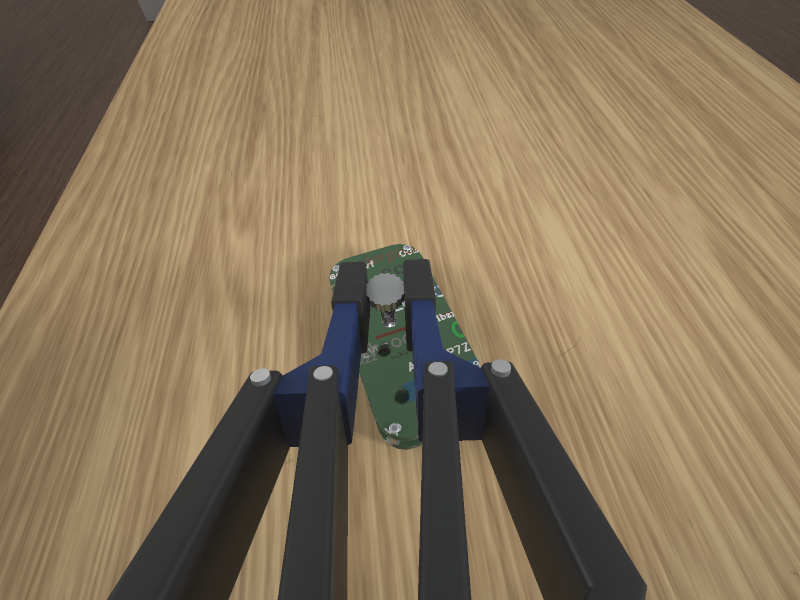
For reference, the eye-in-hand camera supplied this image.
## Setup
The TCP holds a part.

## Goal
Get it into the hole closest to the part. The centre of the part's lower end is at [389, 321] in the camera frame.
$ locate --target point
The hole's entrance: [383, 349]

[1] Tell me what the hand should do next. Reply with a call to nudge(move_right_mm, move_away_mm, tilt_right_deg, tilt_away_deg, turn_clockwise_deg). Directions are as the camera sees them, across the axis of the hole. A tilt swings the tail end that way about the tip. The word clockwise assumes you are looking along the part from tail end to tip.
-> nudge(-3.6, -2.2, 1, 1, 0)
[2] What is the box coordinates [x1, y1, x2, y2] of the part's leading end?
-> [382, 315, 396, 327]
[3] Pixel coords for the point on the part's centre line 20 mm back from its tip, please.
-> [385, 294]
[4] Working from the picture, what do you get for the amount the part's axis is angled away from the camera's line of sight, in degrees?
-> 30°
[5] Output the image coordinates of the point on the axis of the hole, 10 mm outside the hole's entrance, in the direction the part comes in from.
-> [382, 338]
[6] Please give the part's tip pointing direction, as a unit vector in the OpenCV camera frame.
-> [0.04, 0.55, 0.83]
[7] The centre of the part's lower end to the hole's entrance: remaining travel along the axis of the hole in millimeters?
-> 19 mm
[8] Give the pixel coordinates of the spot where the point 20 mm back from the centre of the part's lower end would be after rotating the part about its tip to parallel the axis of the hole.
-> [386, 293]
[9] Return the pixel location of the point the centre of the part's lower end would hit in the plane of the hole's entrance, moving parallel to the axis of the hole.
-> [391, 343]
